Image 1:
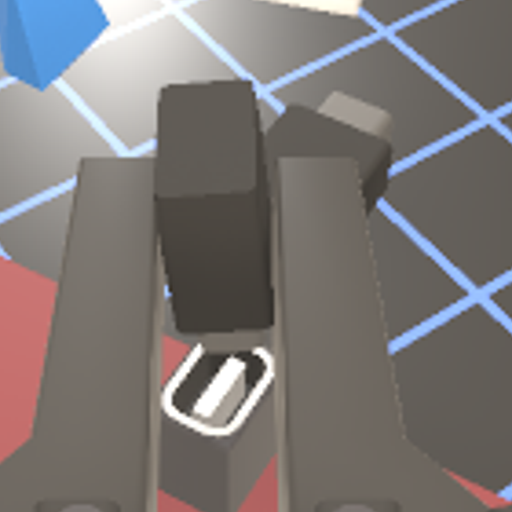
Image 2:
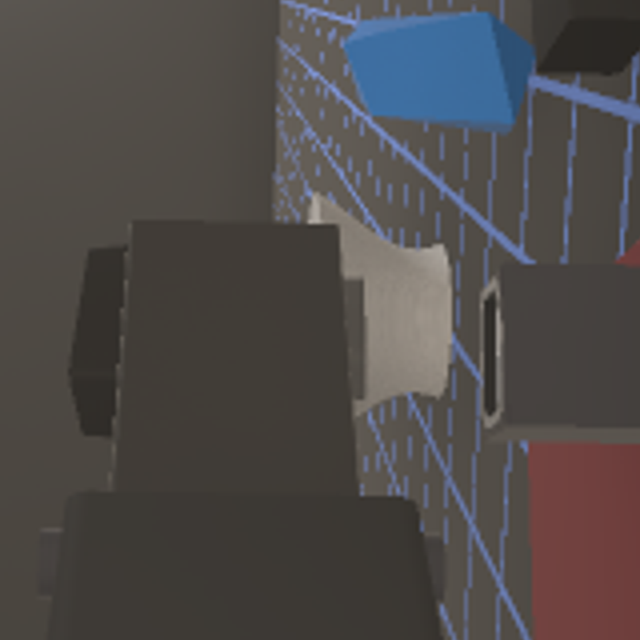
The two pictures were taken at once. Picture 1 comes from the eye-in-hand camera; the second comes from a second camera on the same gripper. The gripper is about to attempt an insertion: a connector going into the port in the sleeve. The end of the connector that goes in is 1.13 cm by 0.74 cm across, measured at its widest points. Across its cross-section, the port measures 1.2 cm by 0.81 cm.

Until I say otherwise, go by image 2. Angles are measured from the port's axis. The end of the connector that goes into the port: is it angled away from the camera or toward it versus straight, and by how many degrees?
Toward the camera, 6.6°
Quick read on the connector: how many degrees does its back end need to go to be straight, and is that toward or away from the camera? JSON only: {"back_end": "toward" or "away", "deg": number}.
{"back_end": "toward", "deg": 6.6}
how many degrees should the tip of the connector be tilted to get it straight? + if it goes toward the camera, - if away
-6.6°
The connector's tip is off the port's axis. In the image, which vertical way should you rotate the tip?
Down
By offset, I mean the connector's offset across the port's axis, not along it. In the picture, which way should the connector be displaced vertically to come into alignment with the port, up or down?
Down
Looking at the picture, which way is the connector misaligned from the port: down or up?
Up
